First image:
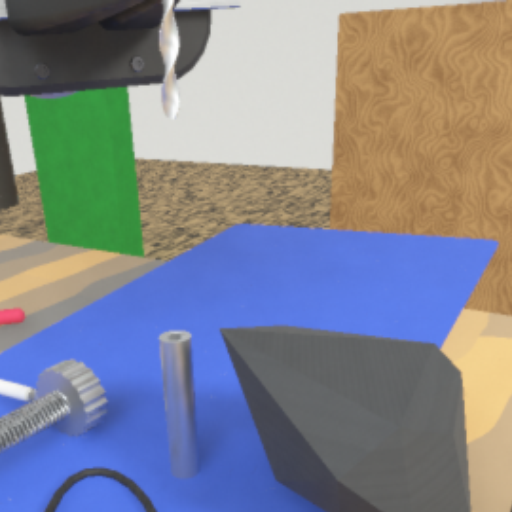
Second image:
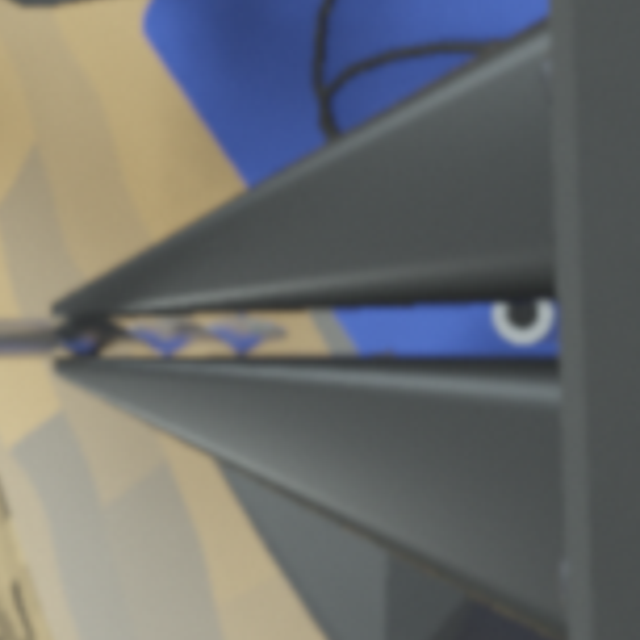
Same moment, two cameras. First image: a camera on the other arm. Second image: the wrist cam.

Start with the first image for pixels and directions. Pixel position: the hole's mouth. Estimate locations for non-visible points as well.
(174, 336)

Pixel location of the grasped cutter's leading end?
(170, 116)

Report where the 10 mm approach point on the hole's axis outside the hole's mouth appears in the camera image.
(172, 306)

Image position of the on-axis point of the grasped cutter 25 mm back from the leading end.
(168, 7)

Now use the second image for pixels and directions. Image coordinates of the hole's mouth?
(522, 313)

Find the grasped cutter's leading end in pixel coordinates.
(275, 334)

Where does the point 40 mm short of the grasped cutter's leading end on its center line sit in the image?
(38, 338)

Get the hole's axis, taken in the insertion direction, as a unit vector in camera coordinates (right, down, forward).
[0.79, 0.00, 0.62]

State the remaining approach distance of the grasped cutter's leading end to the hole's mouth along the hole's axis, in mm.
63.8 mm

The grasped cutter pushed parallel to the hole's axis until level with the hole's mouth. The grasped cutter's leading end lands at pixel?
(507, 329)

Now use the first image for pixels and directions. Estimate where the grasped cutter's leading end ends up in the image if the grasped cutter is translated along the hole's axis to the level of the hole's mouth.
(186, 337)

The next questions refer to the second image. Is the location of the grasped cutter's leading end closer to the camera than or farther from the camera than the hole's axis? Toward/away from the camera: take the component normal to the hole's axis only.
Farther

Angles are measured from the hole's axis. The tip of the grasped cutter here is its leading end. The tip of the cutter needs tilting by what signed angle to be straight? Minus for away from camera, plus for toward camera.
-8°
